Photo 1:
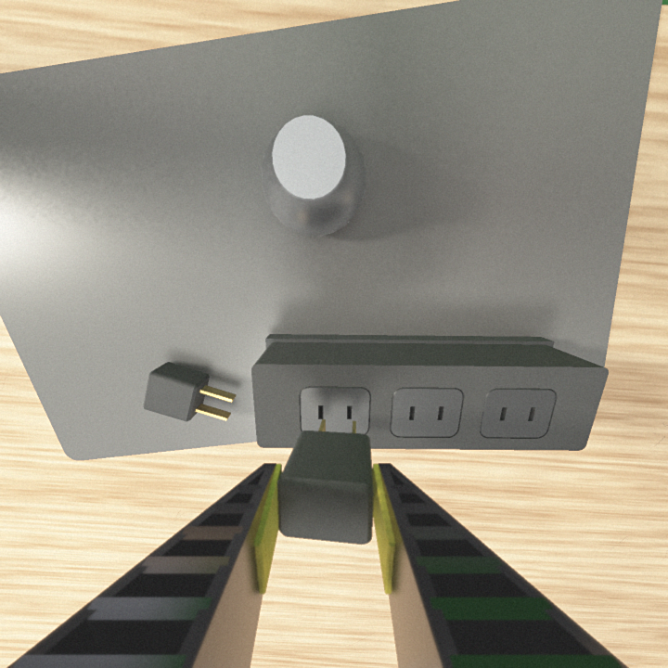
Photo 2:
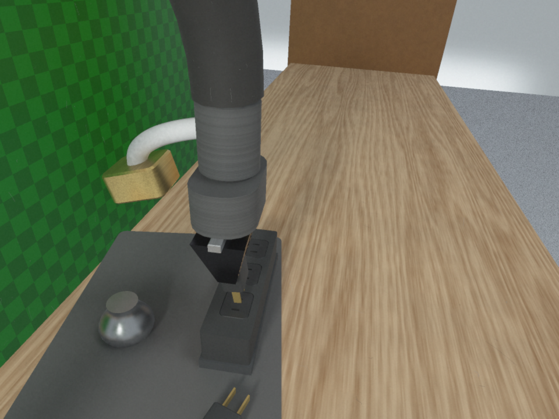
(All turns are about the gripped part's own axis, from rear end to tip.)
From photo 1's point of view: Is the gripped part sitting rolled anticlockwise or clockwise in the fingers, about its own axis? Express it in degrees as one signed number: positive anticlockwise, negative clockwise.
0
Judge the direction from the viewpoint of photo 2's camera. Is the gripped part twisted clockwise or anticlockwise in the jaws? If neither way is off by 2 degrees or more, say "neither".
neither
